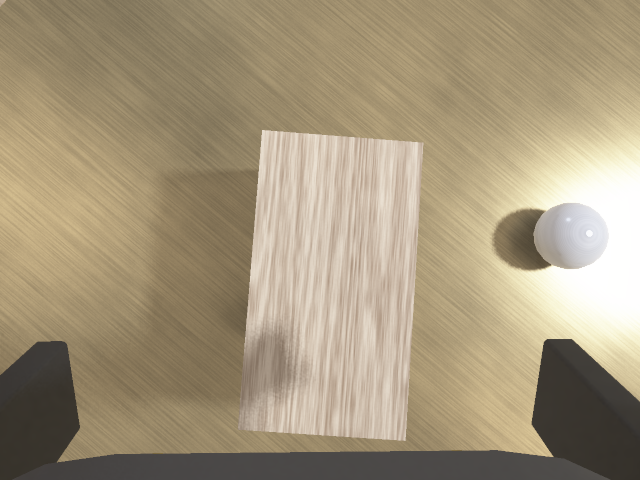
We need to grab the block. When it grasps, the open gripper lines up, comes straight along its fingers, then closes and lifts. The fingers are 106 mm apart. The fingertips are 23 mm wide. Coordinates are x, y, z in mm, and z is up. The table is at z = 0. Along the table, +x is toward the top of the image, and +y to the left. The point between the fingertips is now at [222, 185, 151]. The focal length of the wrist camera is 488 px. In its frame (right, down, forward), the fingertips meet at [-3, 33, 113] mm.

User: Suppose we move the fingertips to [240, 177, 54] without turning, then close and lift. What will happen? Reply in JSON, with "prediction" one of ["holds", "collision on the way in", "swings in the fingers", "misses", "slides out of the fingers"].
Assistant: {"prediction": "holds"}
